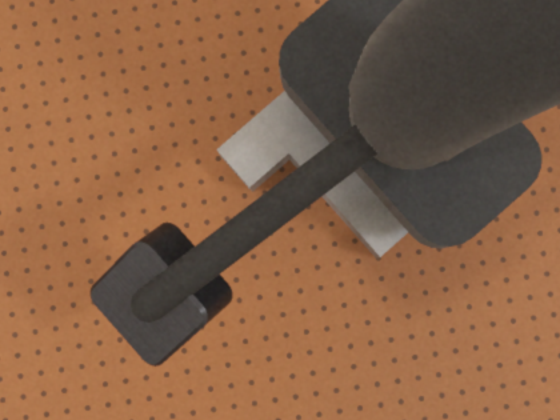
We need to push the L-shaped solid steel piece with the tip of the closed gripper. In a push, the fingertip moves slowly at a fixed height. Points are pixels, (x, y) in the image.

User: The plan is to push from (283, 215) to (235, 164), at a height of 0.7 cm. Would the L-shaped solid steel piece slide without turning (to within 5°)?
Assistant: No.
